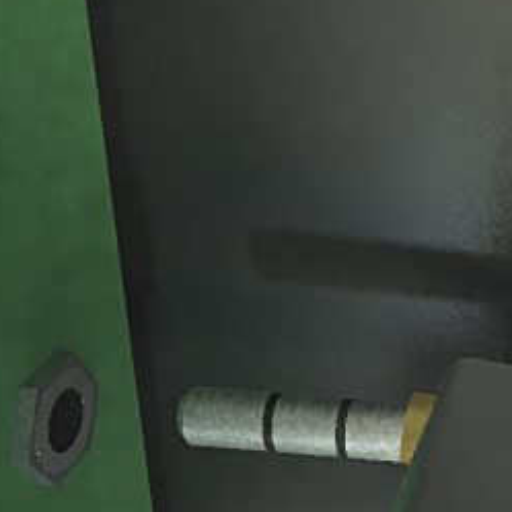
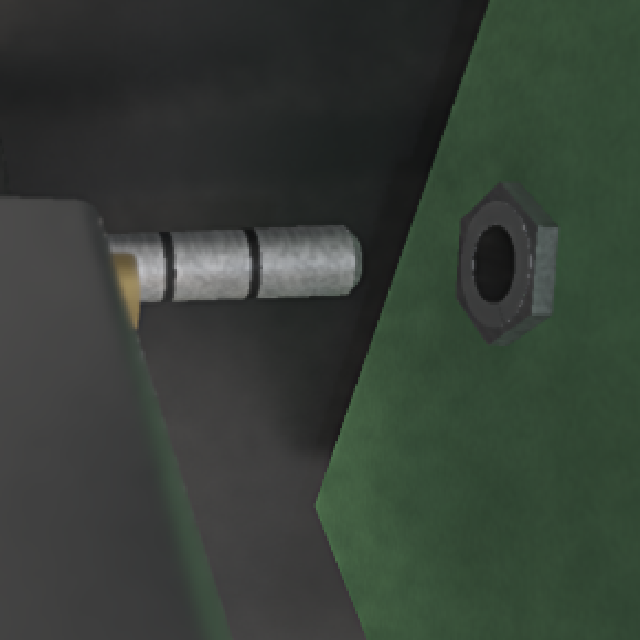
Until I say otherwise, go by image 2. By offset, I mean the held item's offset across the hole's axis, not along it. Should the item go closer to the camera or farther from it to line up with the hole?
Closer

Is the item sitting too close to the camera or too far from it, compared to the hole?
Too far

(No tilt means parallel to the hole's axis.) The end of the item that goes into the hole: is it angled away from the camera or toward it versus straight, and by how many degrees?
Toward the camera, 3.9°

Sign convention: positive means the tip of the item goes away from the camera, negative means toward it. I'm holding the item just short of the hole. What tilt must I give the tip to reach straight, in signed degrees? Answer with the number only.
3.9

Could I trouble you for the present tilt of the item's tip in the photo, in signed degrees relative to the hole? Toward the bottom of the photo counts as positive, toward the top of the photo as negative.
-4.2°
